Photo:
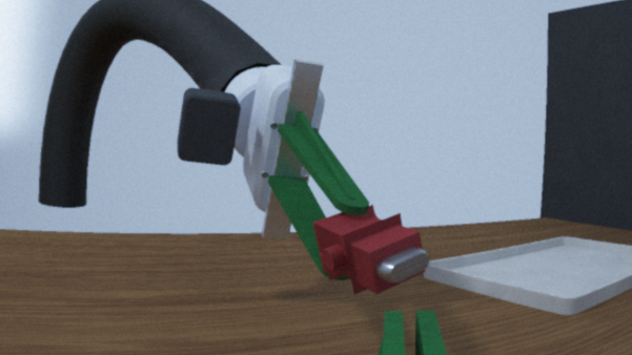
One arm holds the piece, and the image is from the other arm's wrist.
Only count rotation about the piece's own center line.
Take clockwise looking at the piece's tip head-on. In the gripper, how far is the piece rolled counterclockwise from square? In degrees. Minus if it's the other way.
17
